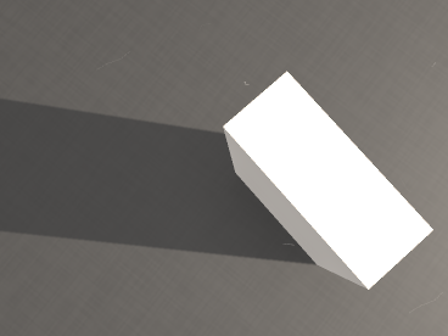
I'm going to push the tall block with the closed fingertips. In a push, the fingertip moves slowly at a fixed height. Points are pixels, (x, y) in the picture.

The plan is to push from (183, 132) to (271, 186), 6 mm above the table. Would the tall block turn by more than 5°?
No
